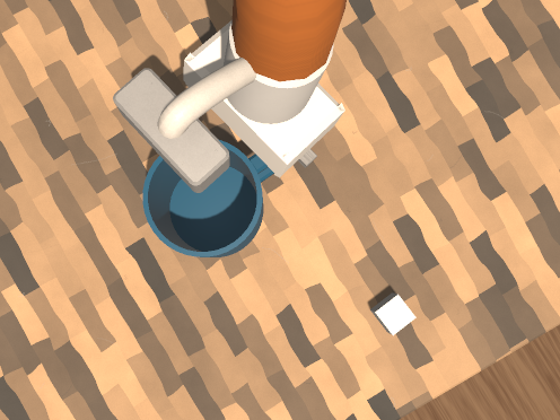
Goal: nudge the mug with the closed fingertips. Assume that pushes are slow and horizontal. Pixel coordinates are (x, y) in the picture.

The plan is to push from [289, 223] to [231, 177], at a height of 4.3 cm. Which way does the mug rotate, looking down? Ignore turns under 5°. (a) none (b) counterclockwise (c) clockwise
b
